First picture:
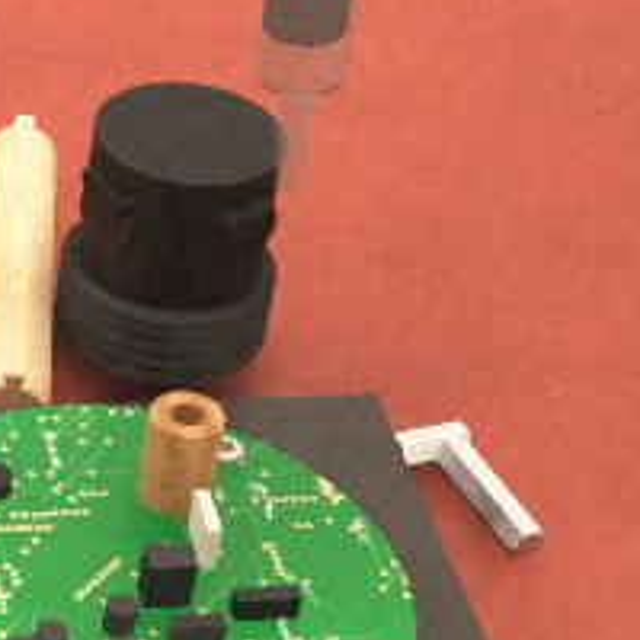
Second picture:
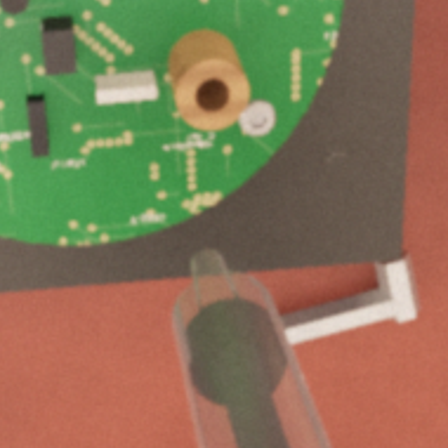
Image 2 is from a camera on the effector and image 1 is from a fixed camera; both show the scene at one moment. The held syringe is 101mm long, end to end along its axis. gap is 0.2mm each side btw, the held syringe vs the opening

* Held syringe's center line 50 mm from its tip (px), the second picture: (259, 434)
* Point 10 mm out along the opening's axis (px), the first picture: (196, 366)
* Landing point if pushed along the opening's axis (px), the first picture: (238, 436)
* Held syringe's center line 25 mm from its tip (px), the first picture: (304, 34)
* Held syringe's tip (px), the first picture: (289, 184)
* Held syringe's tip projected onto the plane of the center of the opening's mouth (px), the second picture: (177, 138)

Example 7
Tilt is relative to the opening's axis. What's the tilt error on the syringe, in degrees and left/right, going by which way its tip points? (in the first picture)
5° right

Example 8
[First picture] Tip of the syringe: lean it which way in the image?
Left

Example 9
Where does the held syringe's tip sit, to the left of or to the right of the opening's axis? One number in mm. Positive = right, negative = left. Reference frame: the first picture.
9

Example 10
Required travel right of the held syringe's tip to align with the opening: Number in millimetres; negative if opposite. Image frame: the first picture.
-9

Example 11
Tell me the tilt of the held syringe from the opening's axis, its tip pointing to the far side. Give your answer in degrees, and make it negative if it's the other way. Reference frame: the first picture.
1
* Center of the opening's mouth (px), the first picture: (187, 414)
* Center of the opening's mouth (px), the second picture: (212, 95)

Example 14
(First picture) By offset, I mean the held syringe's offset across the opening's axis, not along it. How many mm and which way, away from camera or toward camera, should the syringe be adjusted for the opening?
3 mm away from the camera.

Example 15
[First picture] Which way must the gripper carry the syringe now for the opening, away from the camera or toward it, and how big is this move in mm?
Away from the camera, 3 mm.
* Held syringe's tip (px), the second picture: (207, 264)

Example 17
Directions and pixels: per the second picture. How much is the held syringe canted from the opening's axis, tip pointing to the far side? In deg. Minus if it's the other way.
5
